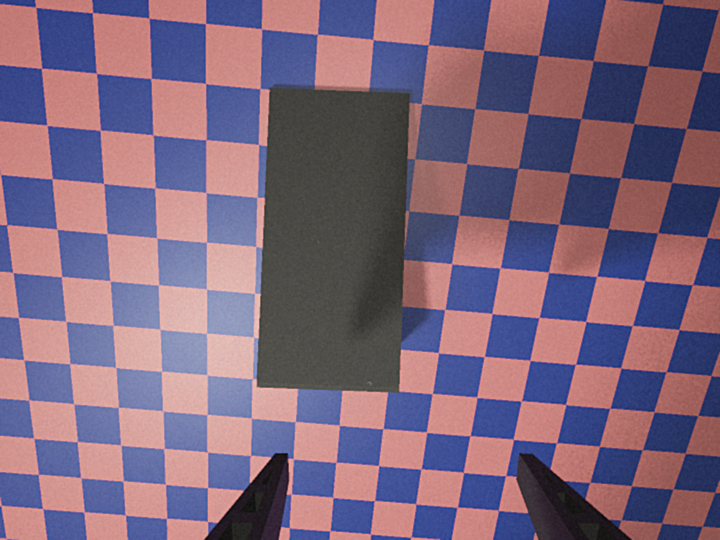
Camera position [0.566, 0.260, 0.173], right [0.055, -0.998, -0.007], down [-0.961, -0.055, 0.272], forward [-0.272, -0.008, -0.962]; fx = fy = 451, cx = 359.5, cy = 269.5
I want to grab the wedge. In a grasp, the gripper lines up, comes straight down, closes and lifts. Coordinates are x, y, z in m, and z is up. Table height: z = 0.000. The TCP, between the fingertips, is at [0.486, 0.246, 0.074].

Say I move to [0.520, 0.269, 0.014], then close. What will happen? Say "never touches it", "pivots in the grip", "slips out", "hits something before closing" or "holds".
holds
